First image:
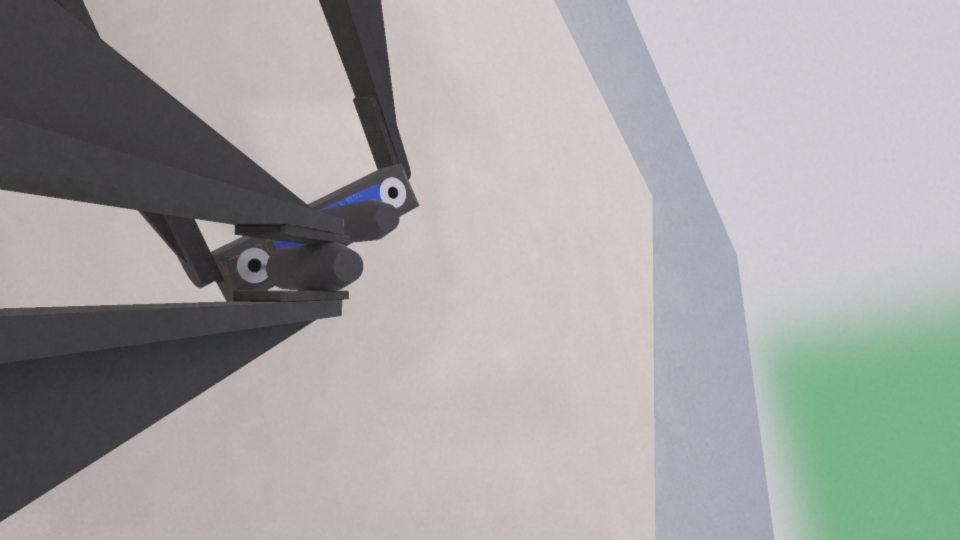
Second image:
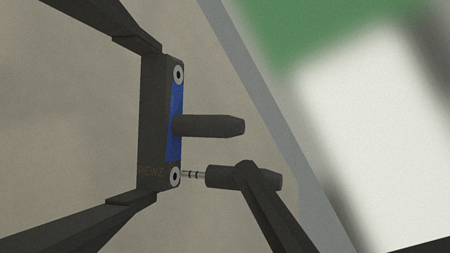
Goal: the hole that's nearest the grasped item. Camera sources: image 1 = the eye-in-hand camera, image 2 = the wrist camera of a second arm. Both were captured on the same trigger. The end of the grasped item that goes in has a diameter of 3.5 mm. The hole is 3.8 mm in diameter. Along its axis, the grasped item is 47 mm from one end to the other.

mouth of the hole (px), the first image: (254, 265)
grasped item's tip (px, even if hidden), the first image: (266, 269)
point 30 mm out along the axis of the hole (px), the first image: (301, 262)
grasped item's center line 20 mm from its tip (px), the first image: (296, 267)
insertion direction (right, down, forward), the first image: [-0.62, 0.02, 0.79]
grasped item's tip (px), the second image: (182, 173)
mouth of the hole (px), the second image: (174, 176)
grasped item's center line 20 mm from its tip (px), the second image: (221, 177)
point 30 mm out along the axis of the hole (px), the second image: (235, 181)
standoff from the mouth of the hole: 2.7 mm
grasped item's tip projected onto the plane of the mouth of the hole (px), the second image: (176, 173)
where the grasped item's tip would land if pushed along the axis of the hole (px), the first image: (262, 269)
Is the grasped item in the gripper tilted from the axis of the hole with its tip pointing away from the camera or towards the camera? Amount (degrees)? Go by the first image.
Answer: 0 deg
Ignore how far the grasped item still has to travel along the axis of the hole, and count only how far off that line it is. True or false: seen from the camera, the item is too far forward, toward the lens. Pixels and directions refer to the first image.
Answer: False
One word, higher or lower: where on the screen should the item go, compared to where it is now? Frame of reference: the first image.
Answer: higher
